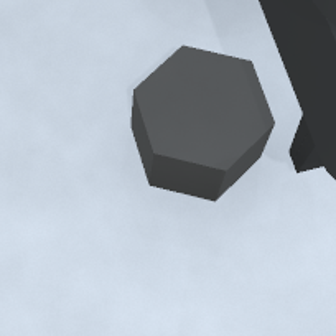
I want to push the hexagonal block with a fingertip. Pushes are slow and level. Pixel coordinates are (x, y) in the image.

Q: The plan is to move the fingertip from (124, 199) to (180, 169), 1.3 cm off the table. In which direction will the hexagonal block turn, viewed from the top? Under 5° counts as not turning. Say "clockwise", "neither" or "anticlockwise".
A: anticlockwise
